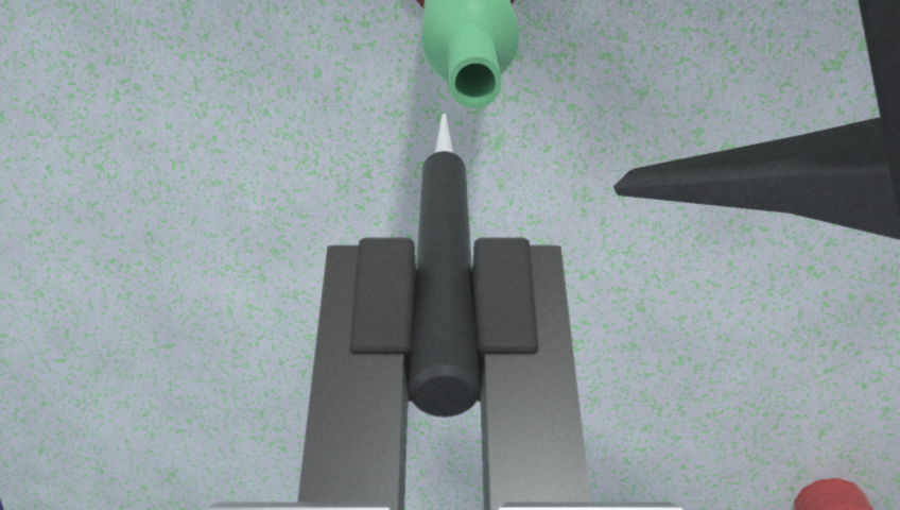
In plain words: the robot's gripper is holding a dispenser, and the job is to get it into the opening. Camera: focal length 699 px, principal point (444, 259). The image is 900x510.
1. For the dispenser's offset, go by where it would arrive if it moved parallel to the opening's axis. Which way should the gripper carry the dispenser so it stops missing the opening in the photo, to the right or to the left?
It should carry it to the right.
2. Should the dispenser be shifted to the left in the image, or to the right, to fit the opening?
It should be shifted to the right.
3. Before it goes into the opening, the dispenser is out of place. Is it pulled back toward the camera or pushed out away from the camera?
Pulled back
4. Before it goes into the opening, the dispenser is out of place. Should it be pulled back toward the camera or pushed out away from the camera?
Pushed out
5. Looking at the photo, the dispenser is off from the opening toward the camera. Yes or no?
Yes
